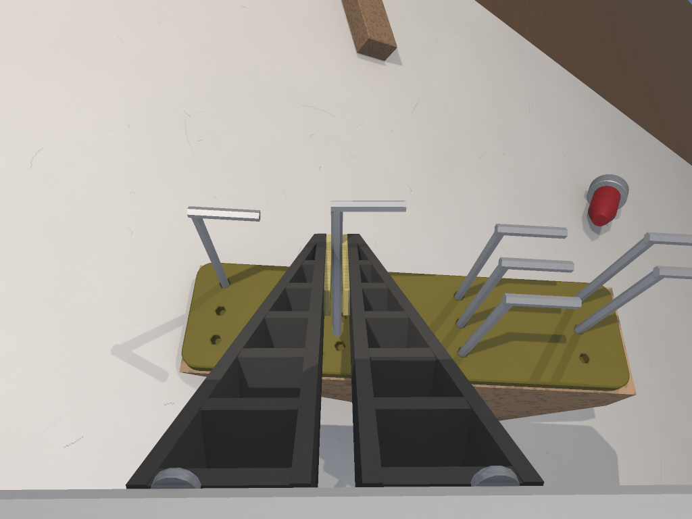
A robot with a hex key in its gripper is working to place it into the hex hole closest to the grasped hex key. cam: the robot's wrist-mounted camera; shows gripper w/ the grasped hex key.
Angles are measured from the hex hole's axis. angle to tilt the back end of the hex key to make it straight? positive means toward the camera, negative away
+21°

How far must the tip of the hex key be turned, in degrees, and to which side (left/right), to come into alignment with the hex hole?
3 degrees, left

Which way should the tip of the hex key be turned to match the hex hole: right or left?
Left

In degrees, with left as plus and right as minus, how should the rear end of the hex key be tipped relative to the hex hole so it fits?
-3°

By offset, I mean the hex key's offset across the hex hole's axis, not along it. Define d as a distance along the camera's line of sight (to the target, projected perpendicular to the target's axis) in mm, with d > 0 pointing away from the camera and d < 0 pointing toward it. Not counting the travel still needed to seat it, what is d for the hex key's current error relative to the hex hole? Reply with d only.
1.6

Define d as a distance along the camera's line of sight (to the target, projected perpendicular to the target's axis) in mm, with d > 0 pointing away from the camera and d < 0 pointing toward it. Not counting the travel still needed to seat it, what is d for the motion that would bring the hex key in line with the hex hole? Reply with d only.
-1.6

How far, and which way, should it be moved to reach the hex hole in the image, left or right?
1.5 mm right

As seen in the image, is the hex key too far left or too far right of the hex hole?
Too far left
